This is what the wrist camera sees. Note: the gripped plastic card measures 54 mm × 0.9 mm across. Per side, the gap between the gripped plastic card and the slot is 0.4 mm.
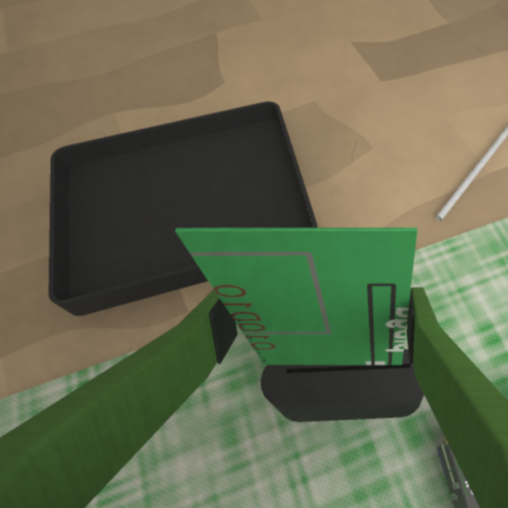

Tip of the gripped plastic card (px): [333, 363]
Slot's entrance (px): [348, 367]
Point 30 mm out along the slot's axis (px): [343, 345]
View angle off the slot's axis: 17°
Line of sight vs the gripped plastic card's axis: 21°
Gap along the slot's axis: 2.25 cm
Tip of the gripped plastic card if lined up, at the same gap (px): [344, 351]
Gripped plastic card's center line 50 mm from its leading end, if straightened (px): [316, 312]
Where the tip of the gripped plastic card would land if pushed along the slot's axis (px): [337, 379]
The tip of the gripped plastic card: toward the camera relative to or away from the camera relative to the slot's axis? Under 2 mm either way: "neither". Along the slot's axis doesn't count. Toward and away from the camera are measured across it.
Toward
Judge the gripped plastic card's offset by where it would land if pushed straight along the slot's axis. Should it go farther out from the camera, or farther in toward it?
Farther out from the camera, 3.6 mm.
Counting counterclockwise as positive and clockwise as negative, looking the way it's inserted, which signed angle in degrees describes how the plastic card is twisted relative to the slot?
-3°
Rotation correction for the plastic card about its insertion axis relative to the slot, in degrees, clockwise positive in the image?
-3
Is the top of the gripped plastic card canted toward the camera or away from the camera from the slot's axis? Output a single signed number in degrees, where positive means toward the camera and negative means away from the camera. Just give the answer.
-3
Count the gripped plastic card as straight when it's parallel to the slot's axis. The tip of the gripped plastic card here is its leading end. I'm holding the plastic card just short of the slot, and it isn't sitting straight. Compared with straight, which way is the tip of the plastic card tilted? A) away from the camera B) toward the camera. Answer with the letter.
B
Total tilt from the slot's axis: 3°
